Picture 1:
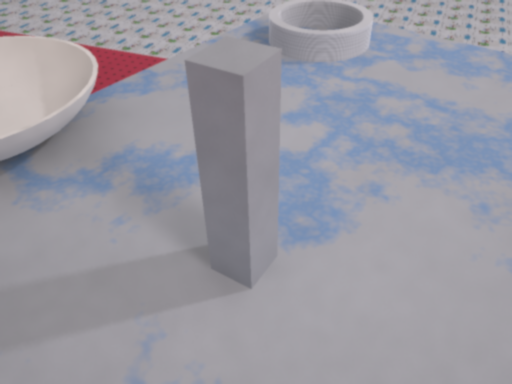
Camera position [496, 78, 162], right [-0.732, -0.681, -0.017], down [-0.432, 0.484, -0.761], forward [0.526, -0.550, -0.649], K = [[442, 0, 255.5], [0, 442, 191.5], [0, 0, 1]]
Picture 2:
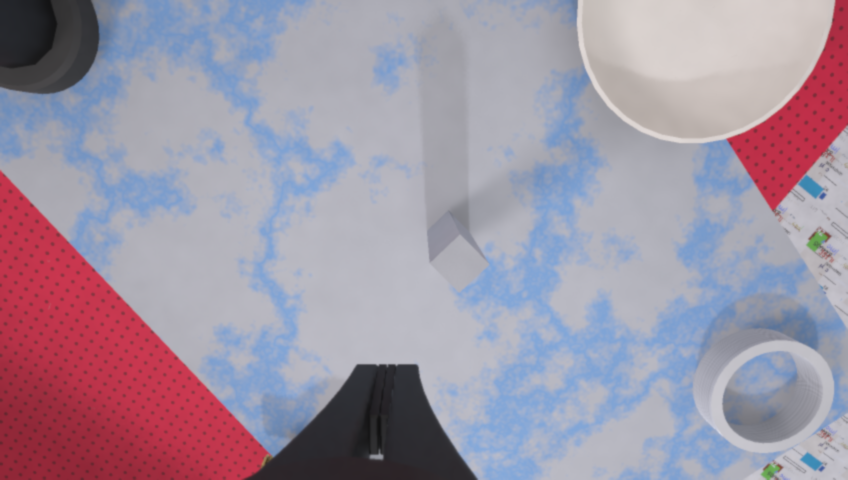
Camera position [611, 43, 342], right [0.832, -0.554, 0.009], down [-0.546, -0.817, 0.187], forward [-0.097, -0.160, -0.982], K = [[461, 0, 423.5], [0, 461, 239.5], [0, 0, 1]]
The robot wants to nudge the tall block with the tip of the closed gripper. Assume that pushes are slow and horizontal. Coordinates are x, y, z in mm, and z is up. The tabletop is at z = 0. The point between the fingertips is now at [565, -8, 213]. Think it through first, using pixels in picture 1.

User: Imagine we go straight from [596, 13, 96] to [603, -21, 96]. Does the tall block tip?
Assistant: Center of mass: [240, 177]
Path: [160, 108] to [228, 64]
The push is 96 mm up, and the edge of the base is 12 mm past the center of mass.
Tipping takes table friction over about 0.1, and most tables have more.
Answer: Yes
